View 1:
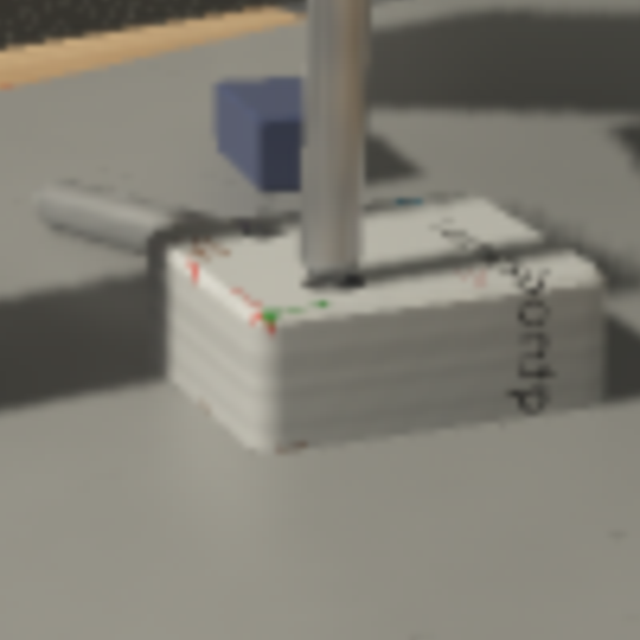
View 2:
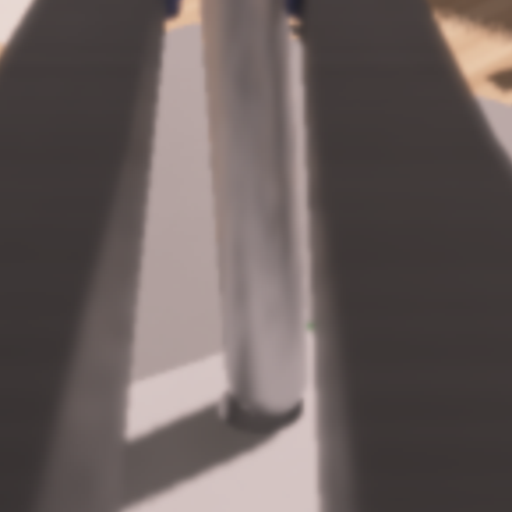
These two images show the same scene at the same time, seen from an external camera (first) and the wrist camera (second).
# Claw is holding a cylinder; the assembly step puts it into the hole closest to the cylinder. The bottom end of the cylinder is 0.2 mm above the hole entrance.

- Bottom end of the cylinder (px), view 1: (328, 279)
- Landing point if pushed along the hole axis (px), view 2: (269, 409)
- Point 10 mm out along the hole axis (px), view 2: (261, 300)
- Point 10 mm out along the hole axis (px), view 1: (333, 197)
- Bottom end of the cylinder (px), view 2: (269, 407)
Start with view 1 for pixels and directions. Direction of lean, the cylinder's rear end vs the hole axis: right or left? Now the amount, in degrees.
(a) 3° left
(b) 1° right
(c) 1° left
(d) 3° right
d
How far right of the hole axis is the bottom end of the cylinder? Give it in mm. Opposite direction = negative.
-0.7
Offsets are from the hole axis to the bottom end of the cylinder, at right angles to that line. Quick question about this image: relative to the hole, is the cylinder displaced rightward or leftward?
It's displaced leftward.
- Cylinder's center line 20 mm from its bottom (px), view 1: (335, 108)
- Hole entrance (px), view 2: (261, 405)
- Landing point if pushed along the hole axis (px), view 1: (328, 281)
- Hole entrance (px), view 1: (334, 282)
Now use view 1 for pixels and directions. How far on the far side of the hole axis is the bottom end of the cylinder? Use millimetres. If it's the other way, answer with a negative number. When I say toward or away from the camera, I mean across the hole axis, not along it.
+0.6
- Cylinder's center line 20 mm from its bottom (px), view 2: (256, 193)
